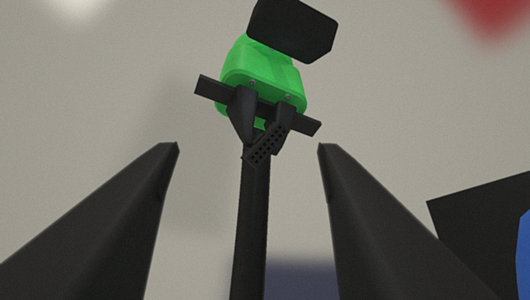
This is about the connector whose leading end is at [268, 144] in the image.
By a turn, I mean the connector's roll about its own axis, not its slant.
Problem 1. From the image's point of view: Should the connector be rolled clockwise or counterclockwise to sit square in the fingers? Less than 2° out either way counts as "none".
Counterclockwise
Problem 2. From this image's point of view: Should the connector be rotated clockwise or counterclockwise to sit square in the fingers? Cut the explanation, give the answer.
Counterclockwise
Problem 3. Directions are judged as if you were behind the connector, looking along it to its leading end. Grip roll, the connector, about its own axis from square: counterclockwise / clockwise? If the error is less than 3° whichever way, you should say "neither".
Counterclockwise
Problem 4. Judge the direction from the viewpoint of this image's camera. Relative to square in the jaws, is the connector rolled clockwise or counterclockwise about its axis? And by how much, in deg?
Clockwise, 26°
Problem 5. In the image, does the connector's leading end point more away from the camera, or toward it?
Toward
